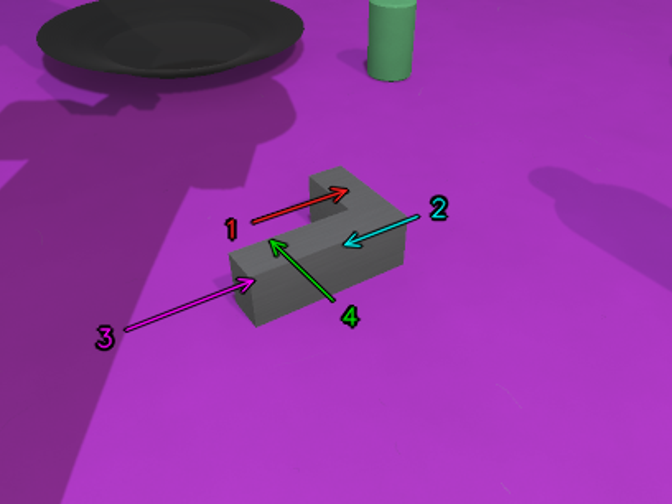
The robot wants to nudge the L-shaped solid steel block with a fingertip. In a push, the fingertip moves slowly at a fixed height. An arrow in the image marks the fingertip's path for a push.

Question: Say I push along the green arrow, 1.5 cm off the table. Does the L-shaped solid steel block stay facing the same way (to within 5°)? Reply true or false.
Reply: false
